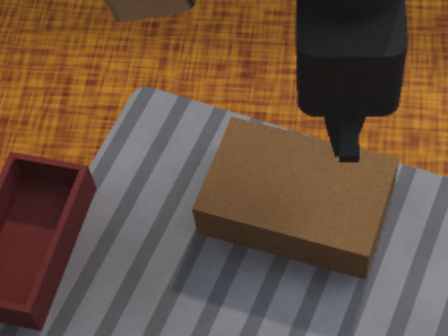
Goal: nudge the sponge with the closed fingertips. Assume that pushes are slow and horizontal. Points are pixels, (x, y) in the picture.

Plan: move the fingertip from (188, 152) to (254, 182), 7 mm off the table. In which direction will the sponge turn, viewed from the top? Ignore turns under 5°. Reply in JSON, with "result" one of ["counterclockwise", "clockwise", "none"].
{"result": "none"}
